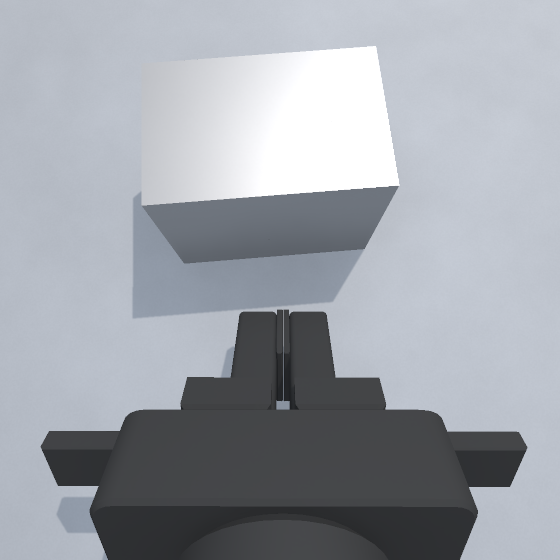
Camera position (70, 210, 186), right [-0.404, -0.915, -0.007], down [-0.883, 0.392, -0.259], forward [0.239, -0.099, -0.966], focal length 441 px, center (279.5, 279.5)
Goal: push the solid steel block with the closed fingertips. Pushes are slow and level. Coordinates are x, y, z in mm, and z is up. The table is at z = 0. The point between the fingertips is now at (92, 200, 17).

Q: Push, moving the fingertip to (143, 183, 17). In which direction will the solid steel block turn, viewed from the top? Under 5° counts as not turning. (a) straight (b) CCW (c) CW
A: a

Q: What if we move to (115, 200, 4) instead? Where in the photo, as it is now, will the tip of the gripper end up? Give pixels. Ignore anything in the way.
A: (260, 287)

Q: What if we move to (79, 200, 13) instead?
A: (296, 365)

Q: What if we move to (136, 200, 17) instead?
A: (238, 234)

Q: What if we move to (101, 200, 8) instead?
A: (273, 315)

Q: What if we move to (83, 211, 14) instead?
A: (267, 366)

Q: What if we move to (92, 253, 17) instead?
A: (153, 390)
